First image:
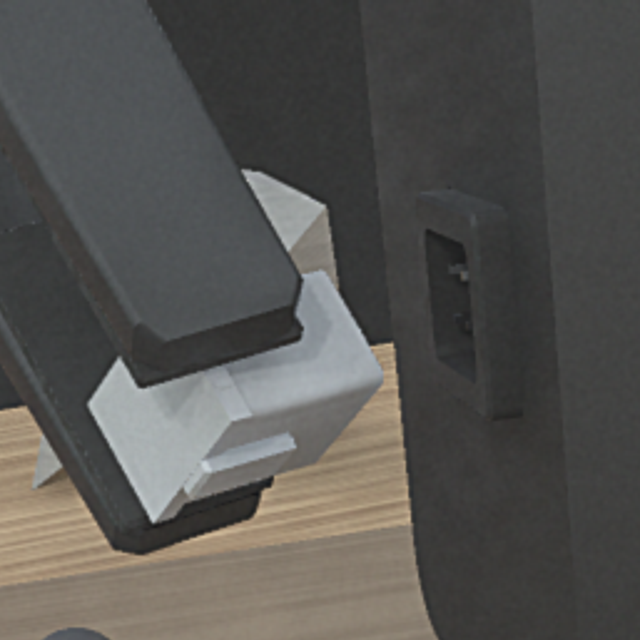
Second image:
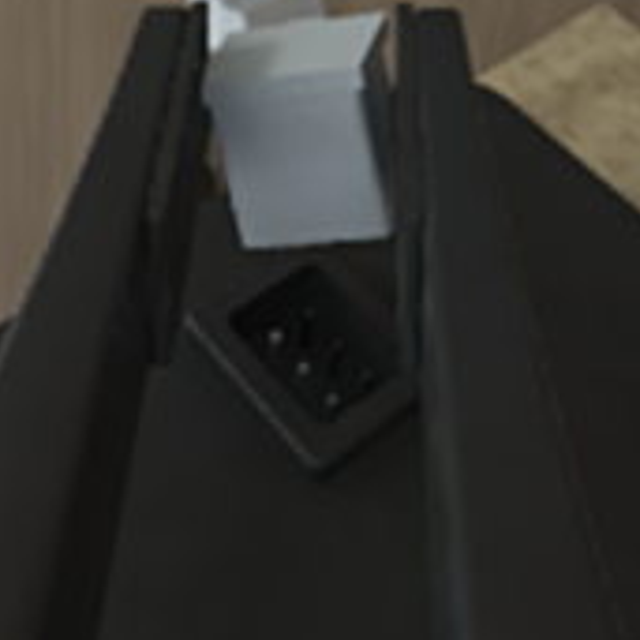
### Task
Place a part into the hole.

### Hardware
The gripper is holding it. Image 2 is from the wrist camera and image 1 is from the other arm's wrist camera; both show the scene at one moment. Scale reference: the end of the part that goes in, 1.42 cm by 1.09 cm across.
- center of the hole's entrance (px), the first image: (449, 304)
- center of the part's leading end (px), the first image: (319, 368)
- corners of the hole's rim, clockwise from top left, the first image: (423, 226), (465, 245), (478, 386), (435, 358)
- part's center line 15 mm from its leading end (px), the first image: (172, 408)
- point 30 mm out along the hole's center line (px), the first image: (96, 352)
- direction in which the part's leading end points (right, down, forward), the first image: [0.74, -0.31, 0.59]
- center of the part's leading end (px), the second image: (330, 212)
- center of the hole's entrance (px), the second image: (317, 340)
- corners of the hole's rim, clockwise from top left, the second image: (221, 318), (313, 258), (414, 362), (321, 431)
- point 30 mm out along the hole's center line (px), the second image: (348, 119)
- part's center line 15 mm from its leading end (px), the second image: (293, 64)
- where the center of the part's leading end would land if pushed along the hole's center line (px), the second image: (318, 297)
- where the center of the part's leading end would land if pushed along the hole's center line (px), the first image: (463, 348)
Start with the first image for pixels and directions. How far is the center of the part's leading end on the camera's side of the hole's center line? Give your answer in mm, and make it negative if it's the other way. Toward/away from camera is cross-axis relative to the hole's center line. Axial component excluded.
3.0
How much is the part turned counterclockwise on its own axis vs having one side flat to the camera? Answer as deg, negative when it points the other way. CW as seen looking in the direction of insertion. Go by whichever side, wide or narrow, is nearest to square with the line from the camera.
24
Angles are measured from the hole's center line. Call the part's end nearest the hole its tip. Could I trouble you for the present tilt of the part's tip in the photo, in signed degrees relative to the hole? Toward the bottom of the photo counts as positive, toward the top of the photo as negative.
-5°
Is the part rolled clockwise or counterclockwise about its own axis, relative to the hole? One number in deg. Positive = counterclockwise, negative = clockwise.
37
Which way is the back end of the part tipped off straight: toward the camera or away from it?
The back end is tipped toward the camera.
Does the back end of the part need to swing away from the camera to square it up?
Yes
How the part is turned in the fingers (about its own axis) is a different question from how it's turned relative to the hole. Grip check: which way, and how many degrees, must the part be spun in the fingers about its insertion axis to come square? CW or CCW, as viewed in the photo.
CCW 13°
